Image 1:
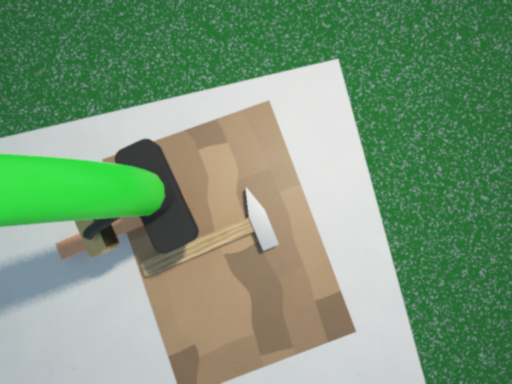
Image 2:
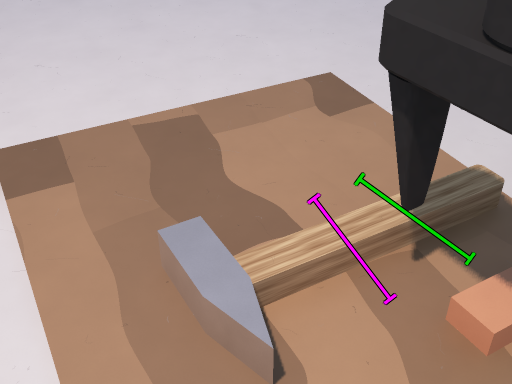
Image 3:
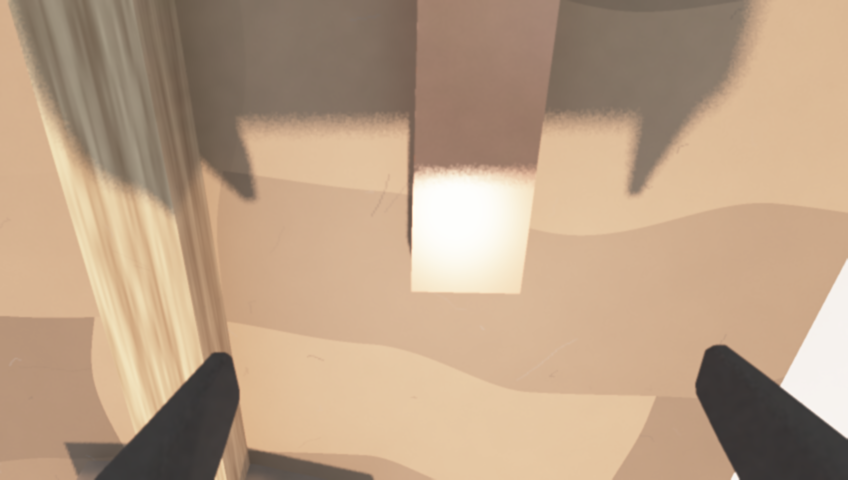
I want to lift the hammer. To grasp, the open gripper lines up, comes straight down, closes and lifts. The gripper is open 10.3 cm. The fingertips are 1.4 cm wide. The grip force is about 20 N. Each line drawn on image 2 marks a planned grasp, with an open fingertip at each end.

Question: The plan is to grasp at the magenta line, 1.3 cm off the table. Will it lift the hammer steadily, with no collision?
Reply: No
